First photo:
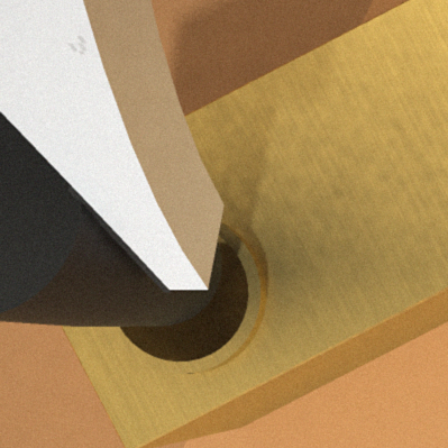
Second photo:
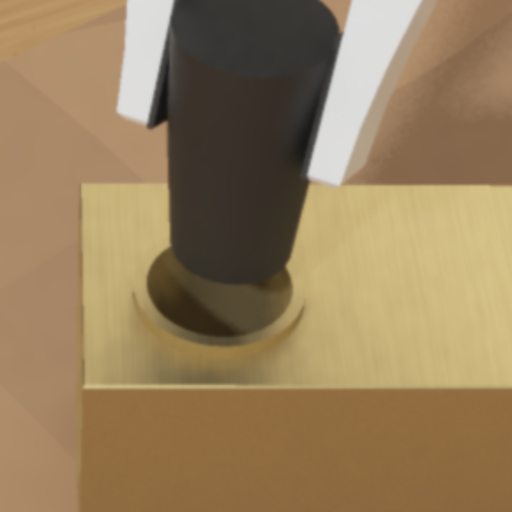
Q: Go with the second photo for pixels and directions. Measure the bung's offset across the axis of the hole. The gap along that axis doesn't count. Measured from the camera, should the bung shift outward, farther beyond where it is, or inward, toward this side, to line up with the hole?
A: Inward
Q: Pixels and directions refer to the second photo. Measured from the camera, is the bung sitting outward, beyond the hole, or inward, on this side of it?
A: Outward
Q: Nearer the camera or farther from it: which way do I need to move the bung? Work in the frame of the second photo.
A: Nearer the camera.
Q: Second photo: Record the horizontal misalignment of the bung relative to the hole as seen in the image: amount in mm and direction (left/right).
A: 1.2 mm right
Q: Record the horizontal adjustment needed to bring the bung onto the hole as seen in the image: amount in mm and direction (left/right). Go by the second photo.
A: 1.2 mm left
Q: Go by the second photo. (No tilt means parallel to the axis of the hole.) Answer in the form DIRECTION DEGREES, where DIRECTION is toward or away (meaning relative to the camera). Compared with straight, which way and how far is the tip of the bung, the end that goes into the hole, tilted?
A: toward 2
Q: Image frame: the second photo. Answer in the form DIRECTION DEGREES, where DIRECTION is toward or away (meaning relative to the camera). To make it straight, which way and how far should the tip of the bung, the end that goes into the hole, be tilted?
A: away 2
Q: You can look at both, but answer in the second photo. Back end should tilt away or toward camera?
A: toward
